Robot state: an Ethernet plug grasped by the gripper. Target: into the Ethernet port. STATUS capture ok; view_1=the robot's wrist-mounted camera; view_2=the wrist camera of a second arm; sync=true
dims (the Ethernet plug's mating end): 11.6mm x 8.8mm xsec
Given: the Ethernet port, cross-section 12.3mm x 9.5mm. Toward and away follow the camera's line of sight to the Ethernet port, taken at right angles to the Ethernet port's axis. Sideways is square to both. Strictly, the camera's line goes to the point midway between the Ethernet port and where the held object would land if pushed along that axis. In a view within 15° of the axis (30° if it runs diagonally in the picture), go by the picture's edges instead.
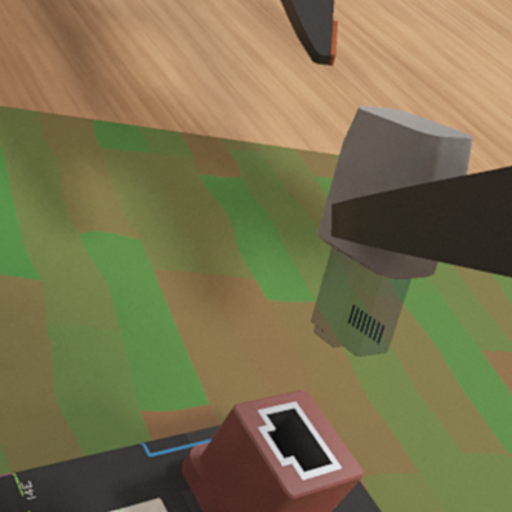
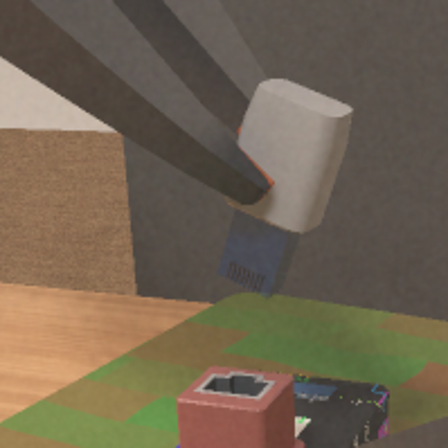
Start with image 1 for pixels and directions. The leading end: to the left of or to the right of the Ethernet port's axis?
left
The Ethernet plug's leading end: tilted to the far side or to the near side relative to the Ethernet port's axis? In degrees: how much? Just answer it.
9° to the near side
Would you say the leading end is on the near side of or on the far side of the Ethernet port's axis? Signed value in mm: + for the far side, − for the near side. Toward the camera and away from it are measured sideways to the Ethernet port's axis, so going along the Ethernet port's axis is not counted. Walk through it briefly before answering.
Image 1: leading end at [347, 337], Ethernet port at [299, 439]
Image 2: leading end at [249, 282], Ethernet port at [235, 386]
Let g be the gap along the axis, d the offset away from image 1's camera, and s the offset to the right in image 1
s ≈ -3.7 mm
In image 1 it looks 18.0 mm out along the axis: 0.74 g + 0.67 d + 0.01 s = 18.0
In image 2 it looks 20.2 mm out along the axis: 0.92 g - 0.39 d - 0.02 s = 20.2
Solving: g = 22.7 mm, d = 1.9 mm
Final answer: 1.9
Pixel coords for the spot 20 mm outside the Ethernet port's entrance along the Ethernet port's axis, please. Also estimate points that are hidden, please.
[354, 367]
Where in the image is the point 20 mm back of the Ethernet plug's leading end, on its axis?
[381, 226]
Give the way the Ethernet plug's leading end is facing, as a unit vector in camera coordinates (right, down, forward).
[-0.17, 0.92, 0.34]
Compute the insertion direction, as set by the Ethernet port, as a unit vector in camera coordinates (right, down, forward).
[-0.33, 0.75, 0.58]
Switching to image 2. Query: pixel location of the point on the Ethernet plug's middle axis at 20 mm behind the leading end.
[278, 186]
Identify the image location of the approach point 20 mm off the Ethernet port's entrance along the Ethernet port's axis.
[230, 293]
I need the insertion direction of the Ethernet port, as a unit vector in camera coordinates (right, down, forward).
[0.07, 0.88, 0.48]
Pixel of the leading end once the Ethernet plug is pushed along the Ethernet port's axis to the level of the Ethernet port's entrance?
[254, 388]
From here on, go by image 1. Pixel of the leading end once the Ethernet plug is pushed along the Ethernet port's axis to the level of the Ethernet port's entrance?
[286, 420]
